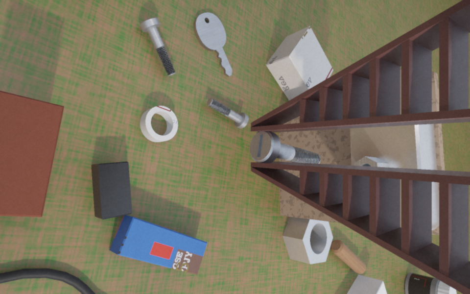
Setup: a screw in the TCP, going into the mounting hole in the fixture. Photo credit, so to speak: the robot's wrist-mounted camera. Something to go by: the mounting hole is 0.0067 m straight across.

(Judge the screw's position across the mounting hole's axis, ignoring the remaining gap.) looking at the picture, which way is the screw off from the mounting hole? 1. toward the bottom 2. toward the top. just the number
2
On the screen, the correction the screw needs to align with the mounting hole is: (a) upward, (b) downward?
(b) downward
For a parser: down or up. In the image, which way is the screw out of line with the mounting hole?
up
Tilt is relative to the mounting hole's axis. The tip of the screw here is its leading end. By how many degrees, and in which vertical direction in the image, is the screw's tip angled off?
6° down
